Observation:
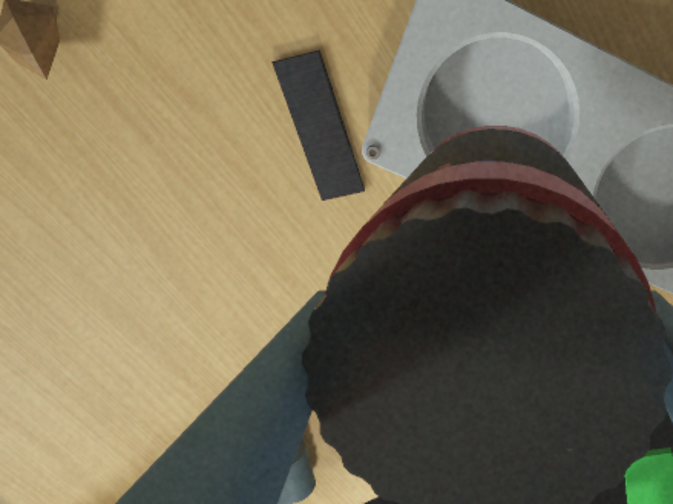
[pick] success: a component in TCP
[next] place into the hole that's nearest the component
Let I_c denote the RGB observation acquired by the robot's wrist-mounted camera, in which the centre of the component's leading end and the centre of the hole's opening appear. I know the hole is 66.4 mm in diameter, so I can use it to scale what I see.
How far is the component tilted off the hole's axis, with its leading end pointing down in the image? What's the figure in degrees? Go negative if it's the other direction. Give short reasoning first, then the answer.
Leading end at (494, 214)
50 mm back along its center line: (491, 262)
If it were straight, that would be at (502, 279)
The difference has a component of 16.8 px up in the image
At about 3.39 px/mm, that's 16.8 / 3.39 = 5.0 mm
Its rear end leans asin(5.0 / 50) = 6° that way, so its leading end points down in the image
=> 6

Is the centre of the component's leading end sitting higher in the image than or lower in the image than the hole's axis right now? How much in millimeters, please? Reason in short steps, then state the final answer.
Leading end at (494, 214), hole at (498, 120)
Gap along the axis ≈ 58.4 mm
Pushed straight in, it lands at (489, 169)
Its miss has a component of 48.8 px down in the image
Scale that way ≈ 2.27 px/mm
Offset = 48.8 / 2.27 = 21.5 mm
=> lower, 21.5 mm

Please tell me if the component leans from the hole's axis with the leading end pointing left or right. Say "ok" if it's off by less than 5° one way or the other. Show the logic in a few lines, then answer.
Leading end at (494, 214)
50 mm back along its center line: (491, 262)
If it were straight, that would be at (502, 279)
The difference has a component of 10.6 px left
At about 3.78 px/mm, that's 10.6 / 3.78 = 2.8 mm
Its rear end leans asin(2.8 / 50) = 3° that way, so its leading end points right
=> ok
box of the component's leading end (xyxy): [413, 131, 576, 290]
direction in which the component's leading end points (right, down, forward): [0.06, -0.34, 0.94]
